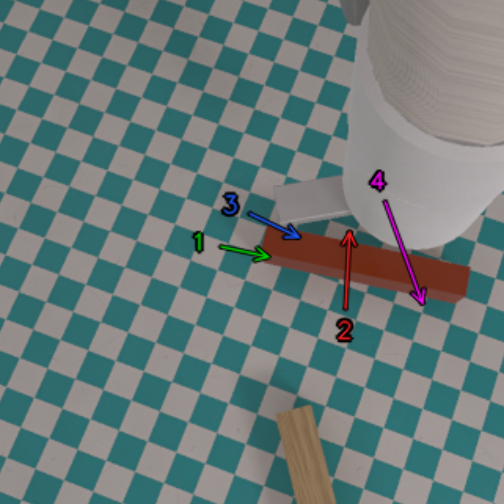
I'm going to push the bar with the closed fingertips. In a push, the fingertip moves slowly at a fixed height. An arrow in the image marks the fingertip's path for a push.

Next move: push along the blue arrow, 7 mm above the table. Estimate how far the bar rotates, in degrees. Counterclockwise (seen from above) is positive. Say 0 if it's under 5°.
0

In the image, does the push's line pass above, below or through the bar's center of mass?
Through it

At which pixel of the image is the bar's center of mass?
[363, 264]

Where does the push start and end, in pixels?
From [249, 213] to [298, 237]
